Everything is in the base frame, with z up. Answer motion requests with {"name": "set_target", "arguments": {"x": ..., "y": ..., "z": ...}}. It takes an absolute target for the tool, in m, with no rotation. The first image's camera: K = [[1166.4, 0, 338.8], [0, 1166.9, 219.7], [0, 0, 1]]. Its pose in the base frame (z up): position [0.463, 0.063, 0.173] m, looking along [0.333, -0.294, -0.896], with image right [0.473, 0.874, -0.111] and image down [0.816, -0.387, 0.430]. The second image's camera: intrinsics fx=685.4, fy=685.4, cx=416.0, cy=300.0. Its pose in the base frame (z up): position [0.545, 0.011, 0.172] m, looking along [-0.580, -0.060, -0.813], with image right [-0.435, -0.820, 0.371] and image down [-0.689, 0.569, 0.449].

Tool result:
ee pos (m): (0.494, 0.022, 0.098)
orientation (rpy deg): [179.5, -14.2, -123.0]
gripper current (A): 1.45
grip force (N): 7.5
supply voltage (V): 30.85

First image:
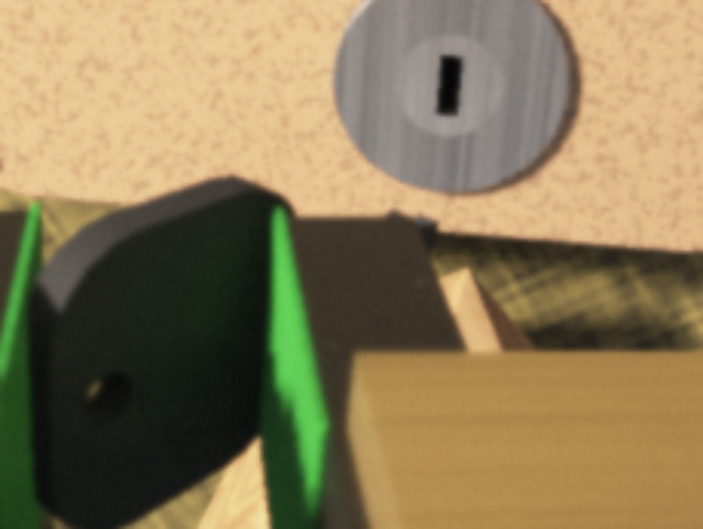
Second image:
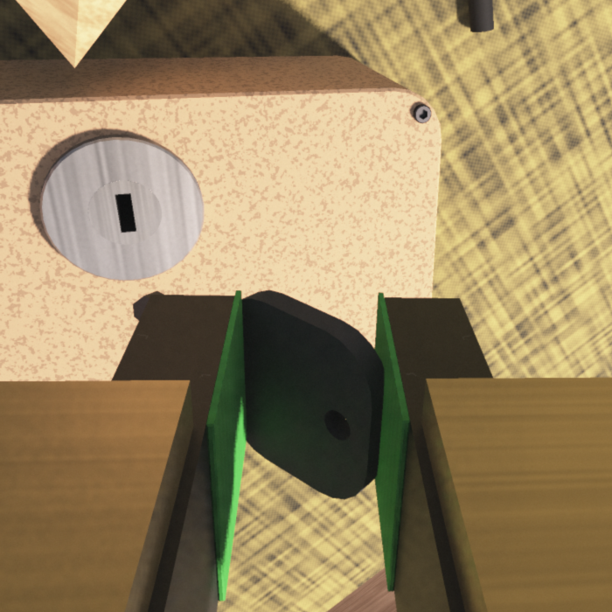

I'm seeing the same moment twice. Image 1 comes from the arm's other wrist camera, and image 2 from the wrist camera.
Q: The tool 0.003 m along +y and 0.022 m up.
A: {"name": "set_target", "arguments": {"x": 0.494, "y": 0.025, "z": 0.120}}
